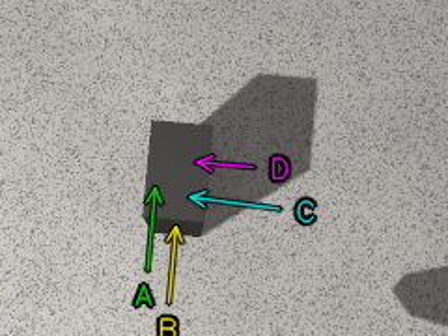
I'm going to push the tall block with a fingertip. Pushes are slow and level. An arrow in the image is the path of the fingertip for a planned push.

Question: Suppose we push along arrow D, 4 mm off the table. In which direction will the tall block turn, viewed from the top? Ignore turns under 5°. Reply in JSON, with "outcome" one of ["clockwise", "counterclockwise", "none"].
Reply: {"outcome": "counterclockwise"}
